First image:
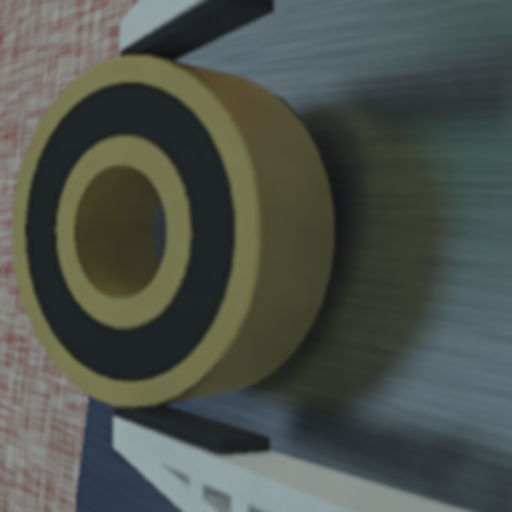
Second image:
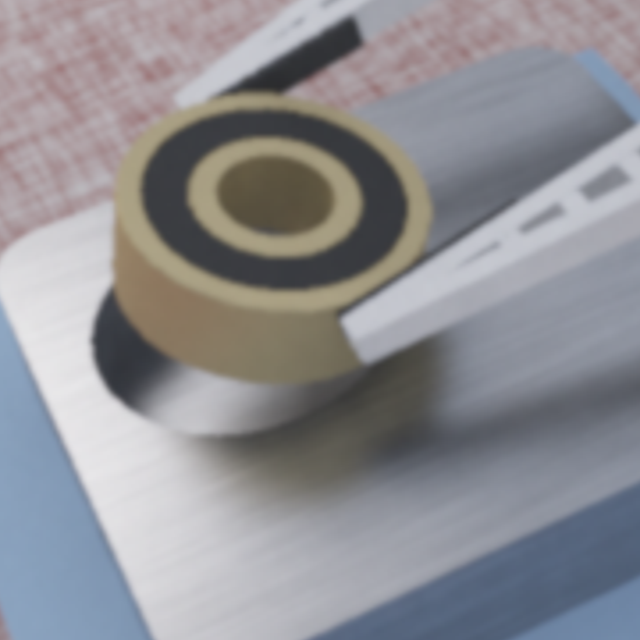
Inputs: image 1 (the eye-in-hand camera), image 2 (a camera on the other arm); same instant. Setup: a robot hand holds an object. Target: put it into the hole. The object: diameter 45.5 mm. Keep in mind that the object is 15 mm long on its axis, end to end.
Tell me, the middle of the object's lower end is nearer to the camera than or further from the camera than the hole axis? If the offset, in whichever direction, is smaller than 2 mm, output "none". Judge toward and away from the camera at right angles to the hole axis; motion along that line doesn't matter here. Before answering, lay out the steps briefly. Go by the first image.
The first image: leading end at [197, 232], hole at [216, 236]
The second image: leading end at [266, 269], hole at [242, 316]
Let g be the gap along the axis, d the offset away from the first image's camera, and s the offset downward in the first image
s ≈ -0.2 mm
In the first image it looks 2.8 mm out along the axis: 0.8 g + 0.6 d = 2.8
In the second image it looks 5.0 mm across the axis (right is positive): -0.99 d + 0.16 s = 5.0
Solving: g = 7.3 mm, d = -5.1 mm
=> nearer

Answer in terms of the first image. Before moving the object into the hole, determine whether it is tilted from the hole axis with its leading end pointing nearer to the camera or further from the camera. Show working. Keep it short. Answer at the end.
Leading end at [197, 232]
10 mm back along its center line: [147, 232]
If it were straight, that would be at [137, 222]
The difference has a component of 9.2 px nearer to the camera
At about 4.04 px/mm, that's 9.2 / 4.04 = 2.3 mm
Its tail end leans asin(2.3 / 10) = 13° that way, so its leading end points further from the camera
=> further

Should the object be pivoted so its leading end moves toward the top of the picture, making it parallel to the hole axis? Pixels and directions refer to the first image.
no
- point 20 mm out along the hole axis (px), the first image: [101, 218]
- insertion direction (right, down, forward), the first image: [0.85, 0.07, 0.53]
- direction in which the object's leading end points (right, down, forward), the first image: [0.72, -0.07, 0.69]
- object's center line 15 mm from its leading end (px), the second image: [275, 196]
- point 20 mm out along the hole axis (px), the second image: [219, 219]
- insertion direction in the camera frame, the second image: [0.08, 0.74, 0.67]
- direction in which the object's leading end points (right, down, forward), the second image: [-0.18, 0.73, 0.66]
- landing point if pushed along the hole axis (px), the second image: [273, 303]
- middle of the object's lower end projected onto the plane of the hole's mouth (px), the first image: [237, 239]

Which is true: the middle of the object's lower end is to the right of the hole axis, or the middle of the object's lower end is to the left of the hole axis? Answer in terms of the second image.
right

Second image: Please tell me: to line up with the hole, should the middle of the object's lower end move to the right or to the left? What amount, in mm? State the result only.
left, 5.0 mm

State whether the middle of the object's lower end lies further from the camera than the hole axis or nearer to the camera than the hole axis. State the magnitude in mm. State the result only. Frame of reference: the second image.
further, 1.0 mm

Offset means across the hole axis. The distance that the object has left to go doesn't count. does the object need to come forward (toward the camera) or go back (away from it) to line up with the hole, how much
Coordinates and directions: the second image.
forward, 1.0 mm
